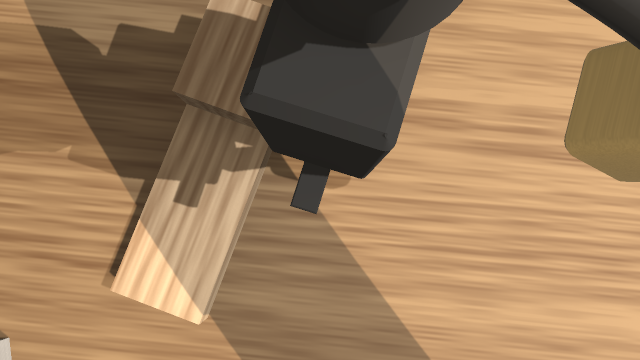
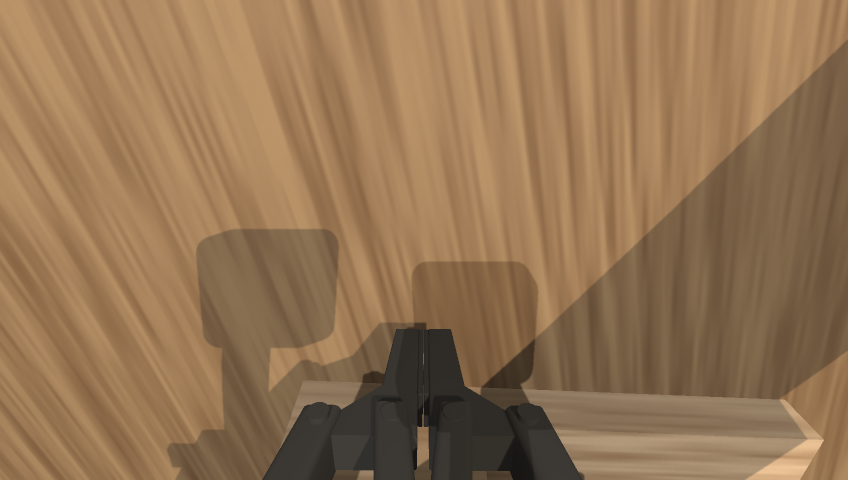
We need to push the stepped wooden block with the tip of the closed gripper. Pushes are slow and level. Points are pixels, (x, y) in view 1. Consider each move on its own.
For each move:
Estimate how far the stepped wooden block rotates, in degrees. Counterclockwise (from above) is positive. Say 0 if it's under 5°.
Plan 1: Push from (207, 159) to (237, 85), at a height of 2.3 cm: 0
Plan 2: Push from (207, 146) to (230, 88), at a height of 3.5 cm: 0
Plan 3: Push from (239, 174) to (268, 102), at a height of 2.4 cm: 10
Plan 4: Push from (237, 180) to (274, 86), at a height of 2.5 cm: 13
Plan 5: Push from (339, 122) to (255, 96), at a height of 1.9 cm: 11
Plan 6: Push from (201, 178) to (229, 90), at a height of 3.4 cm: 0
